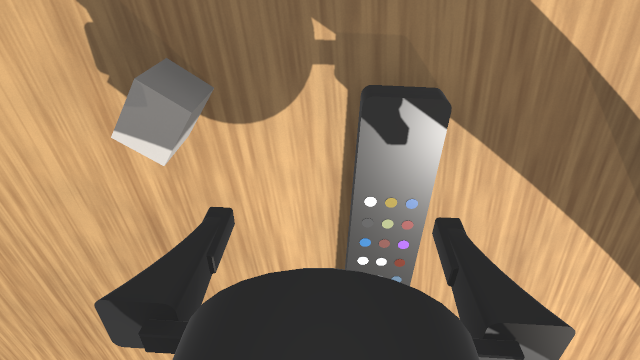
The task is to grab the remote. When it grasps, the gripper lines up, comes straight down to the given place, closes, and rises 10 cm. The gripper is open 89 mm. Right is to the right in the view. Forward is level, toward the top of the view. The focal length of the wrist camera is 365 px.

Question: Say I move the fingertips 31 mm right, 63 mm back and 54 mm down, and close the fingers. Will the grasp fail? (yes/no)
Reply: no
